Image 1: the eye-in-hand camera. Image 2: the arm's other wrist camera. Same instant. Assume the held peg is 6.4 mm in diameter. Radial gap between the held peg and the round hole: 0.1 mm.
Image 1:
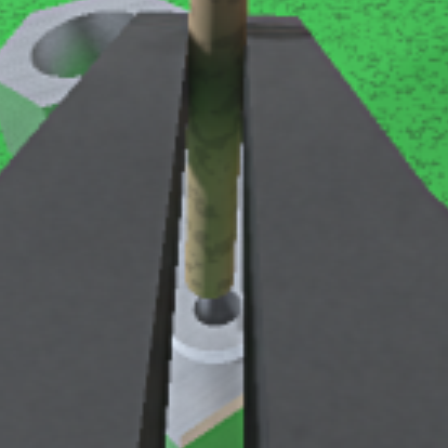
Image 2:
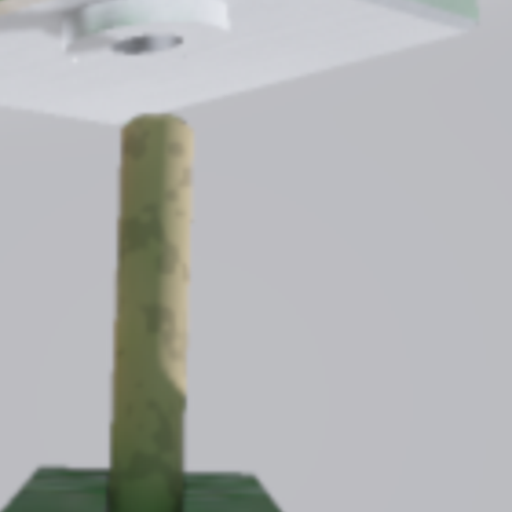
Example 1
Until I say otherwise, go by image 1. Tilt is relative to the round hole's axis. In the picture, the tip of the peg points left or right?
left
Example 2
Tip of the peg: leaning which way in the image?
Left
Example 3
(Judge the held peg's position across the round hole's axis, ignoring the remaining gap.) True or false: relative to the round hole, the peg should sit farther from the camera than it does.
True
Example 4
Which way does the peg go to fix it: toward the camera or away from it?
Away from the camera, 2.4 mm.
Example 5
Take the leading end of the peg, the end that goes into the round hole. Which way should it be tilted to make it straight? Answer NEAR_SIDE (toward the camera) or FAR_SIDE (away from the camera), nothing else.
NEAR_SIDE
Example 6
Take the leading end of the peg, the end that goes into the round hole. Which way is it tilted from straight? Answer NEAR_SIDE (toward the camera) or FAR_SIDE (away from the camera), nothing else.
FAR_SIDE
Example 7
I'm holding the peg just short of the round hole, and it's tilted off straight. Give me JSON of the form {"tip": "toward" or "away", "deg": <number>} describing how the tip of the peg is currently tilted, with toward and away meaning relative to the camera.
{"tip": "away", "deg": 8}
